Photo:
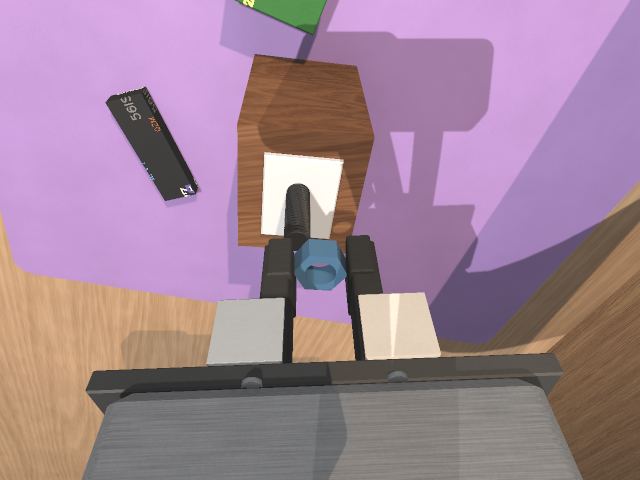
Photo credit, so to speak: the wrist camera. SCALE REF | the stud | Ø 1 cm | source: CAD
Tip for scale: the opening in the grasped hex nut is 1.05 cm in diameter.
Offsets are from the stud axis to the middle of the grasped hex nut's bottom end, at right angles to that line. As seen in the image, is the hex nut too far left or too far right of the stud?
Too far right
